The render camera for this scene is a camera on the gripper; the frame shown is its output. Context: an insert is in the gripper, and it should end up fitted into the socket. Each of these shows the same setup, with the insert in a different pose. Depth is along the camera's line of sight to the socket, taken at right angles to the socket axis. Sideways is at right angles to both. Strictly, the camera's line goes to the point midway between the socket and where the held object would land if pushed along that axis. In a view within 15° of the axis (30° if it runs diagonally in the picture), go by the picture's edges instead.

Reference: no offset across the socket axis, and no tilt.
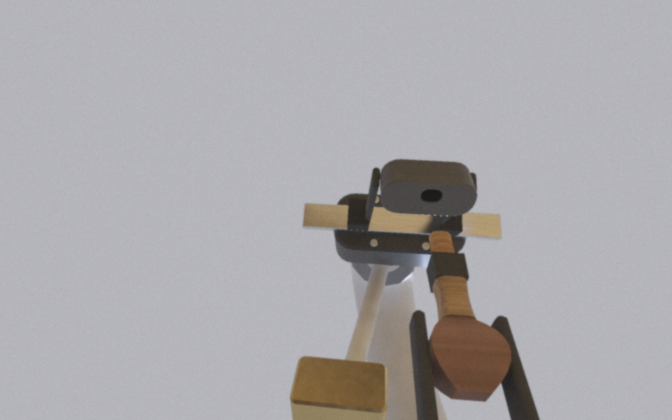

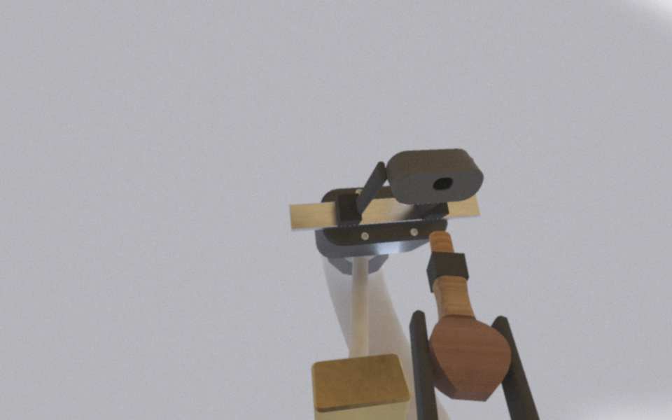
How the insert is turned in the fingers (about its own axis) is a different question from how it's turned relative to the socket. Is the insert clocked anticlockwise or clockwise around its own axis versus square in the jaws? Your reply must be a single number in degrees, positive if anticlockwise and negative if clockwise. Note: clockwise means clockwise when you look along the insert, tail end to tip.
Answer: 0
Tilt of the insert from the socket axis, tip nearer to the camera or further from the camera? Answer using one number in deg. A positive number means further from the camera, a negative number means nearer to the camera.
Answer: 8
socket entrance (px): (443, 184)
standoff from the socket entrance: 28.1 mm

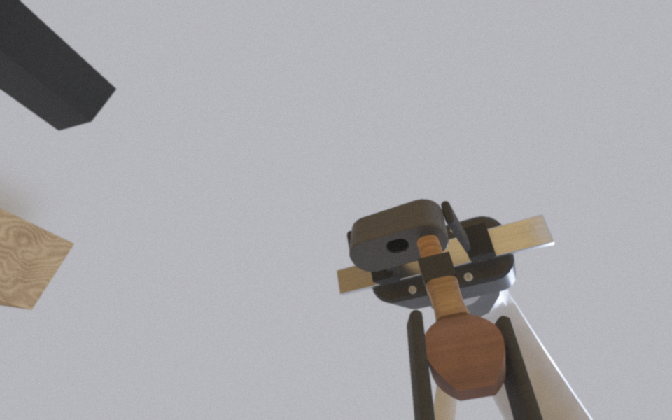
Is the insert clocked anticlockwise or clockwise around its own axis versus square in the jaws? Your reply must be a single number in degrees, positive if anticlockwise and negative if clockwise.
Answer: 19
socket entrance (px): (397, 246)
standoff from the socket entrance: 2.4 mm

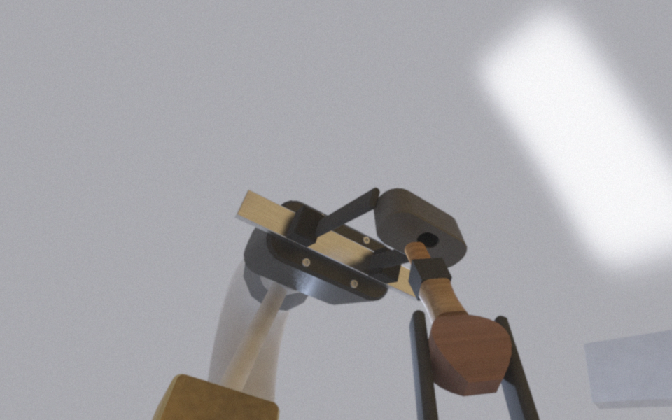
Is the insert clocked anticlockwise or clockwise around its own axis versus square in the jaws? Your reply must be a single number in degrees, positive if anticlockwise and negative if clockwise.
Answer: 1
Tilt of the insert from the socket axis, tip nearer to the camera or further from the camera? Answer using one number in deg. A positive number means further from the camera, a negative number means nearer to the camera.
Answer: 2
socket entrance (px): (428, 240)
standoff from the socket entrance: 5.1 mm

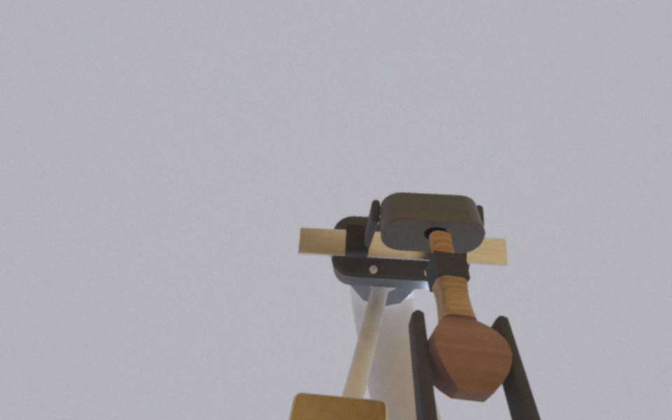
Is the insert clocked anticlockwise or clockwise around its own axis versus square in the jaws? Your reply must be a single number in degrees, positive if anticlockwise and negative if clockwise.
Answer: -6
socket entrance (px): (435, 233)
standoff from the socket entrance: 4.9 mm

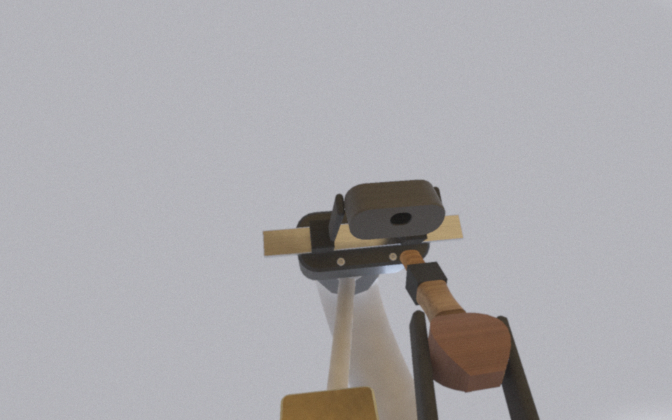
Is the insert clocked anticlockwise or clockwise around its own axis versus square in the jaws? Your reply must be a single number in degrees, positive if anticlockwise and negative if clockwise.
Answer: 4
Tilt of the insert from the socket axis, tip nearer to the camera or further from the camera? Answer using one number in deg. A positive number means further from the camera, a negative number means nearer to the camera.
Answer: 15
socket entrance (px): (401, 219)
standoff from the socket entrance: 15.1 mm

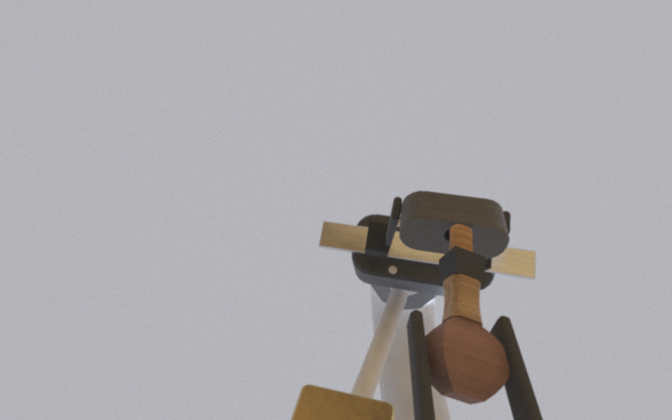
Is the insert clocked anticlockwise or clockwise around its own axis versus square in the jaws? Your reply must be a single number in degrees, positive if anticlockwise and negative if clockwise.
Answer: -18
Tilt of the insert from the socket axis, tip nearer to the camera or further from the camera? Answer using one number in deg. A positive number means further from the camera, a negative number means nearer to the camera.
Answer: -7
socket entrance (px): (456, 236)
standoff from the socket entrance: 2.4 mm
